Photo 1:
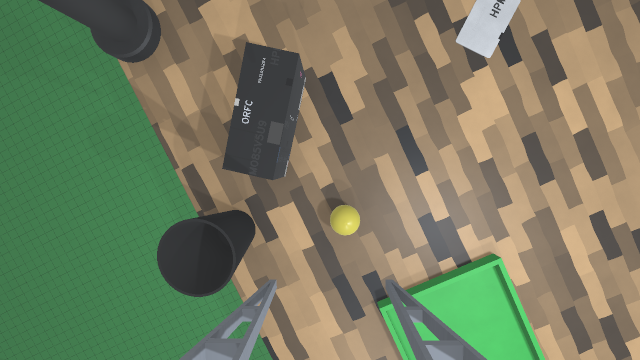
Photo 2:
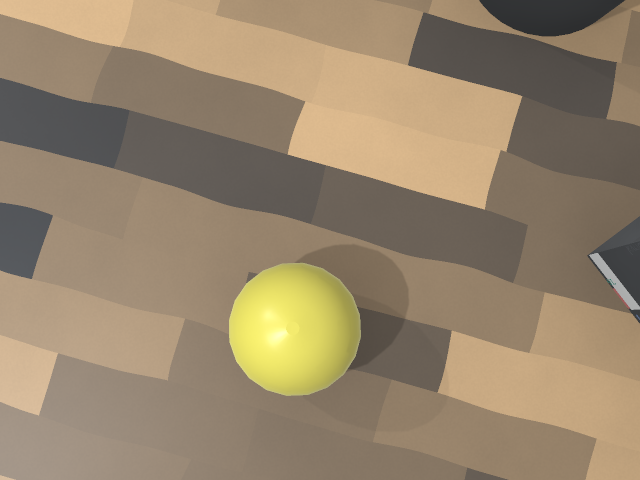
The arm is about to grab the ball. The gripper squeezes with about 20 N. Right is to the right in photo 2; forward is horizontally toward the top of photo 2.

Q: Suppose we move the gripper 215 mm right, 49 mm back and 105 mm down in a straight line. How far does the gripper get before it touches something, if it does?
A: All the way
